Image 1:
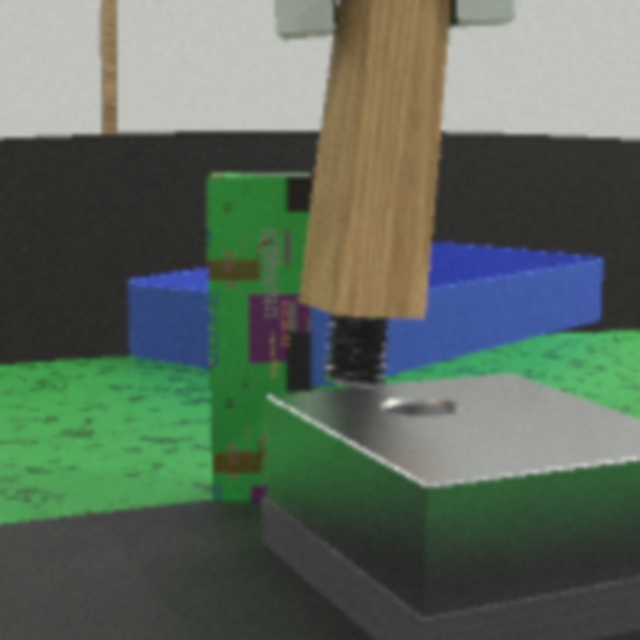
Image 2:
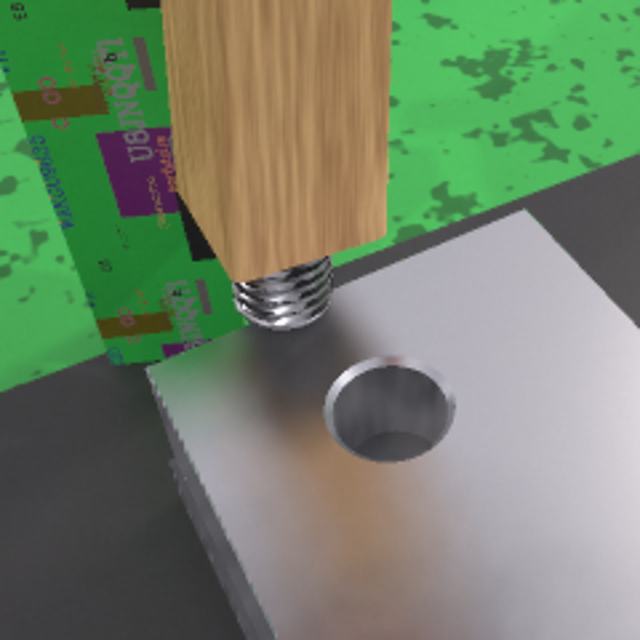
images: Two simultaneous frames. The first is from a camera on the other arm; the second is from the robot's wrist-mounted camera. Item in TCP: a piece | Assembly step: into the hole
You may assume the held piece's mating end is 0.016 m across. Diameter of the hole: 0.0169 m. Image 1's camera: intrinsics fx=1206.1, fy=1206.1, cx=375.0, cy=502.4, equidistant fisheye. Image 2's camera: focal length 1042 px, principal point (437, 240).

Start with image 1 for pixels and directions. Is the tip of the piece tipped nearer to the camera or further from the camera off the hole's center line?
Nearer

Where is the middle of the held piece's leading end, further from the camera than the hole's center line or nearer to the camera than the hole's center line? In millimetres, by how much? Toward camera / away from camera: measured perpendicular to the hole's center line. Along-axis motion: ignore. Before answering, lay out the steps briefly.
Image 1: tip at (353, 381), hole at (421, 406)
Image 2: tip at (282, 295), hole at (389, 406)
Let g be the gap along the axis, d the offset away from image 1's camera, and s the offset to the right in image 1
s ≈ -16.2 mm
In image 1 it looks 5.8 mm out along the axis: 0.97 g + 0.23 d + 0.01 s = 5.8
In image 2 it looks 18.8 mm out along the axis: 0.6 g + 0.8 d - 0.02 s = 18.8
Solving: g = 0.8 mm, d = 22.5 mm
So: 22.5 mm further

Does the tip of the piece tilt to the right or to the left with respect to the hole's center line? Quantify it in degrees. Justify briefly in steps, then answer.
Tip at (353, 381)
50 mm back along its center line: (374, 179)
If it were straight, that would be at (354, 178)
The difference has a component of 19.7 px to the right
At about 4.18 px/mm, that's 19.7 / 4.18 = 4.7 mm
Its tail end leans asin(4.7 / 50) = 5° that way, so its tip points to the left
So: 5° left
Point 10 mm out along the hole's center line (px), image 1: (422, 363)
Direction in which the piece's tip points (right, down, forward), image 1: [-0.11, 0.96, 0.27]
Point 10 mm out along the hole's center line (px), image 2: (386, 363)
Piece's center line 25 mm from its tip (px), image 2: (279, 172)
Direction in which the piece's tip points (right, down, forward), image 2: [-0.08, 0.74, 0.67]
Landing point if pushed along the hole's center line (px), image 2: (283, 299)
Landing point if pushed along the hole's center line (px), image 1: (353, 385)
